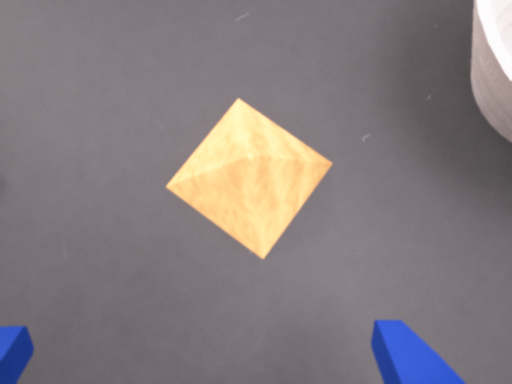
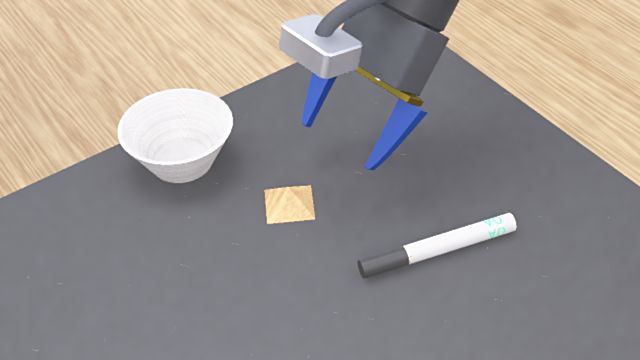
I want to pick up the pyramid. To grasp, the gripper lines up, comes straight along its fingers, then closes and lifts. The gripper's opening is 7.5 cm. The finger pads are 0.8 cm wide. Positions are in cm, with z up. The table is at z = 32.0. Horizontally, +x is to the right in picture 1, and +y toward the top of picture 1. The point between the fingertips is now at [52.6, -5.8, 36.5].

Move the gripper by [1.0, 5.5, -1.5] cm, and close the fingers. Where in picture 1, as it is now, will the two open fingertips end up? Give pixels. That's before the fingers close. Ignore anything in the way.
[118, 127] and [380, 126]

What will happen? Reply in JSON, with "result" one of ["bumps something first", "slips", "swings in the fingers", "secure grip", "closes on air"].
{"result": "closes on air"}

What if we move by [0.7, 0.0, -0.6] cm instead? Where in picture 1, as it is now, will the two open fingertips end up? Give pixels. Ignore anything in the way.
[73, 334] and [392, 328]

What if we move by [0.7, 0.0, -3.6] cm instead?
[116, 323] and [360, 319]

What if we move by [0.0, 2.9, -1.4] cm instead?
[71, 215] and [350, 212]

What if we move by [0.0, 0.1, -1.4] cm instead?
[60, 327] and [355, 322]
